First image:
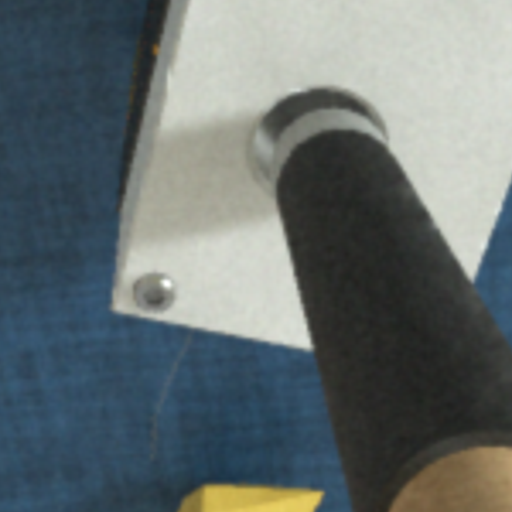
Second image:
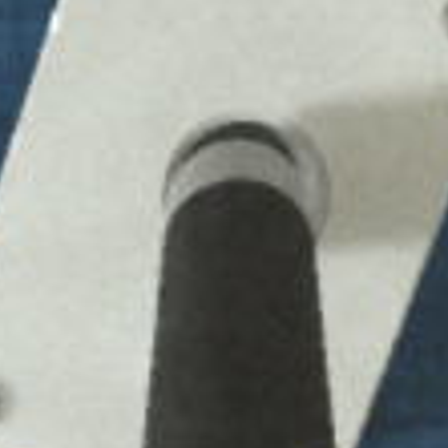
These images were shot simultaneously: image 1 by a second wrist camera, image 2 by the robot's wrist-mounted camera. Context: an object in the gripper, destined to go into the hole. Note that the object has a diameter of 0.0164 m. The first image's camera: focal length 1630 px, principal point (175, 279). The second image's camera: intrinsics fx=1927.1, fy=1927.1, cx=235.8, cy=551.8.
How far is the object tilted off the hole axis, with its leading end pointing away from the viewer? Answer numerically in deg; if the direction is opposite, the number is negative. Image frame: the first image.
15

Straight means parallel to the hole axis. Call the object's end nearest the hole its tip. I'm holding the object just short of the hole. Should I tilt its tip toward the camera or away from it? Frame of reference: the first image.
Toward the camera.

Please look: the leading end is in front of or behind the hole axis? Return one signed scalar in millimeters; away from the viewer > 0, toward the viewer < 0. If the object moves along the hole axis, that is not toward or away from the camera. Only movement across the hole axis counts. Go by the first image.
-1

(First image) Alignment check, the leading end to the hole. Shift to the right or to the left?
Left

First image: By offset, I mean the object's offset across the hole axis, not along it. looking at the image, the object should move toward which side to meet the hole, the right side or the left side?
the left side

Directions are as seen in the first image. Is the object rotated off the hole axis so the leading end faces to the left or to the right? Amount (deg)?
4° left

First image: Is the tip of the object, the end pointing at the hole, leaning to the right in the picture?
No
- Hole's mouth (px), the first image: (317, 149)
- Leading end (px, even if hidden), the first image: (330, 166)
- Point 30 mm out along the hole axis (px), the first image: (329, 263)
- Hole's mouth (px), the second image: (247, 196)
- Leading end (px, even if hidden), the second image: (238, 207)
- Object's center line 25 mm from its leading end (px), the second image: (238, 285)
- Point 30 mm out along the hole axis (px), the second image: (266, 210)
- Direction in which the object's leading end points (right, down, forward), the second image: [0.00, -0.48, 0.88]
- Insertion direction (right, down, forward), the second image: [-0.06, -0.22, 0.97]
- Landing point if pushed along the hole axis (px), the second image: (234, 204)
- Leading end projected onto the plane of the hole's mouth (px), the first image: (327, 142)

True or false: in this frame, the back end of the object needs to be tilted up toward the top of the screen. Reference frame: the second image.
True

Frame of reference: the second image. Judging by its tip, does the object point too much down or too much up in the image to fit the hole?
up
